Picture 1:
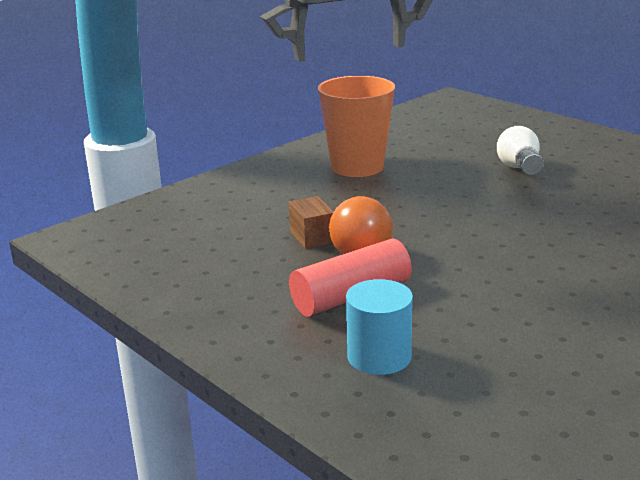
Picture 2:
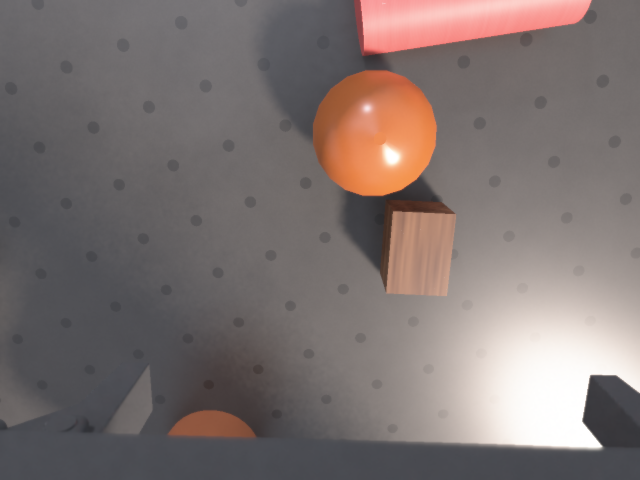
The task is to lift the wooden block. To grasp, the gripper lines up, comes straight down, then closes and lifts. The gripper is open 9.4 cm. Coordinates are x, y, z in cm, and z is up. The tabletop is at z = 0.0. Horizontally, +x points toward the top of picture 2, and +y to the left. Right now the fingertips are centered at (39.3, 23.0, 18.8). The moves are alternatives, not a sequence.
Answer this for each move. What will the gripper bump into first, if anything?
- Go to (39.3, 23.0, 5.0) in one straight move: Nothing
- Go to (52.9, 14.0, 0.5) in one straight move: The rod
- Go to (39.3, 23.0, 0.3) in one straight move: The wooden block
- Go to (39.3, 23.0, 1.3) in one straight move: The wooden block
